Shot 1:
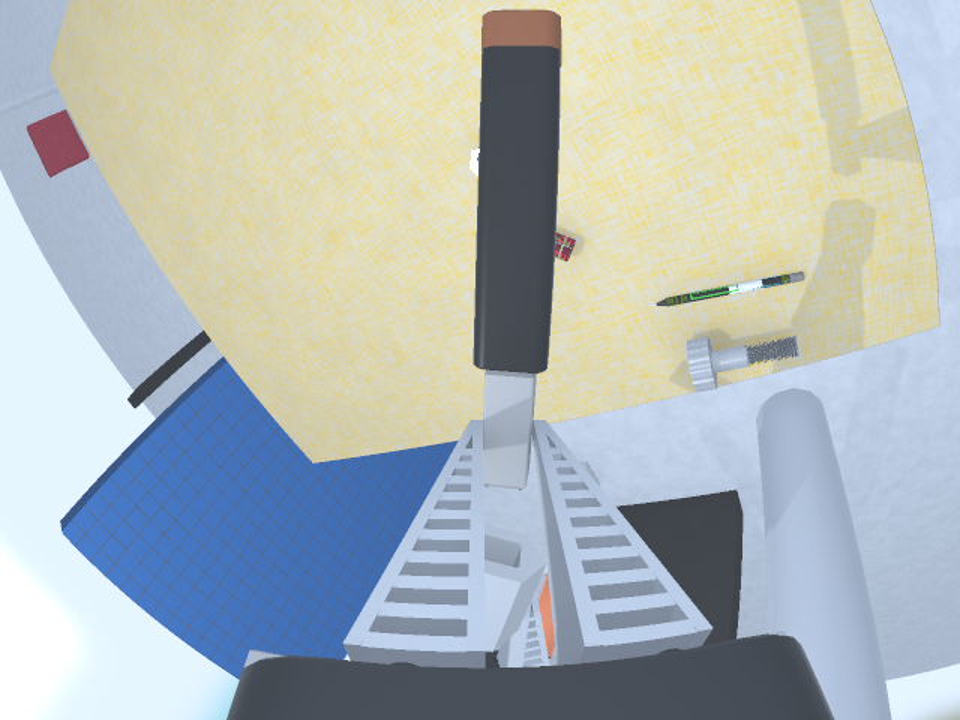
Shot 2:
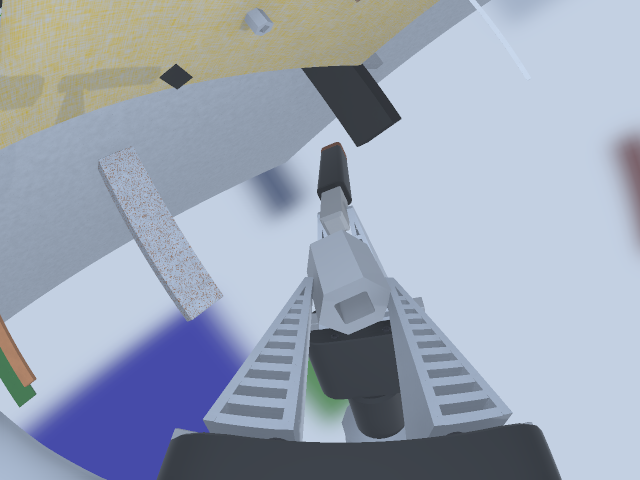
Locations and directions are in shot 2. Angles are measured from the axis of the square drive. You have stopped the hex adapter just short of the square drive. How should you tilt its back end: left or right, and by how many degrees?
Left, 12.0°

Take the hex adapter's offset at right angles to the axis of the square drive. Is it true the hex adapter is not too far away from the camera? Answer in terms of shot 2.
No
